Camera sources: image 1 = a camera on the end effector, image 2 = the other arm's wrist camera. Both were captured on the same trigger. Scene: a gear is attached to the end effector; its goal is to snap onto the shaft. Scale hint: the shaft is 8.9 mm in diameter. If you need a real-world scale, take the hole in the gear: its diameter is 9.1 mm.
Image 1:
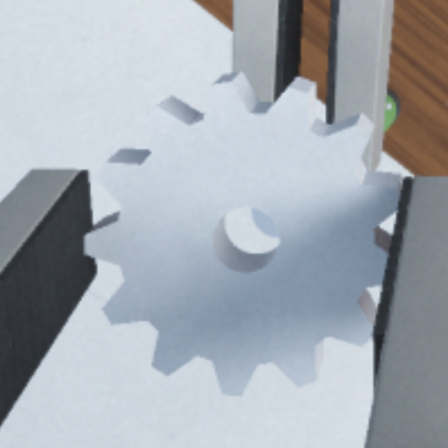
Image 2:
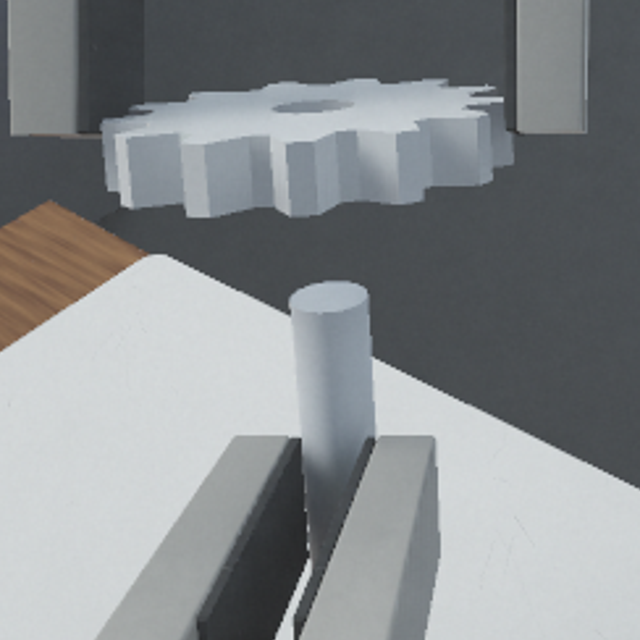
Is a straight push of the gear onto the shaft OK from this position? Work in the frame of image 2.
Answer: No. Tilt the gear's tail end 7 deg toward the viewer, pivoting on its leading end. Shift the gear 1.4 mm away from the viewer. Then slide it straight on.
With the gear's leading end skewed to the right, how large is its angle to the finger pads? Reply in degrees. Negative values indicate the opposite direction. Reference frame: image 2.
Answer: 1
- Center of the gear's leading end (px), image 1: x=256, y=222
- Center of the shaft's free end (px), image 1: x=279, y=209
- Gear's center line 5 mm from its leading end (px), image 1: x=249, y=234
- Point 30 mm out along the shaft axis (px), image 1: x=232, y=257
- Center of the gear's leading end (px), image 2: x=317, y=170
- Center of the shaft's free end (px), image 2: x=329, y=296
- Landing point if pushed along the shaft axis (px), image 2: x=326, y=301
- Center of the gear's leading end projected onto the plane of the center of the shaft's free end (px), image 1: x=279, y=200
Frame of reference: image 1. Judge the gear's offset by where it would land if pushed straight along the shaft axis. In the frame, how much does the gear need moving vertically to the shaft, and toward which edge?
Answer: 1.4 mm, toward the bottom edge
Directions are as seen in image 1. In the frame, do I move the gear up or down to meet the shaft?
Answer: down
